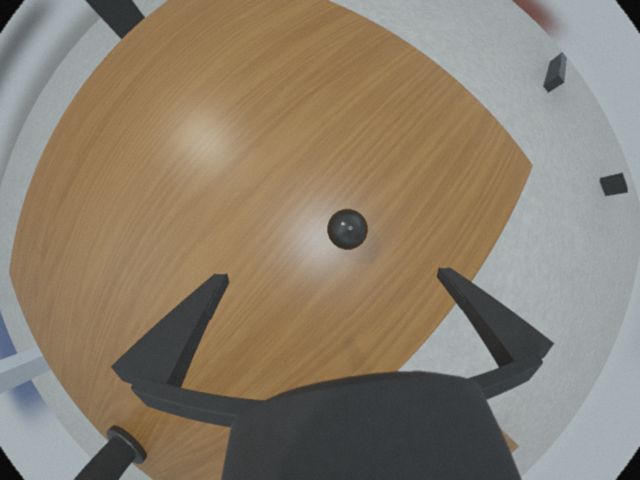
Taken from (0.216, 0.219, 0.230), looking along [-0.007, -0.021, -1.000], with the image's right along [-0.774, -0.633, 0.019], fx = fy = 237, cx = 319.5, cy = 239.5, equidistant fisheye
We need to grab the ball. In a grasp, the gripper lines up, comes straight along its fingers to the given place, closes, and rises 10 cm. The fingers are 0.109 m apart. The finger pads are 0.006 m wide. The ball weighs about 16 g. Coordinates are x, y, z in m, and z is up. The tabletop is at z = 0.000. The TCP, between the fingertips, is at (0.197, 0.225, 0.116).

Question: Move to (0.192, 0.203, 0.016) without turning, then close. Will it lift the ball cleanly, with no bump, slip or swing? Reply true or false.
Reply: false
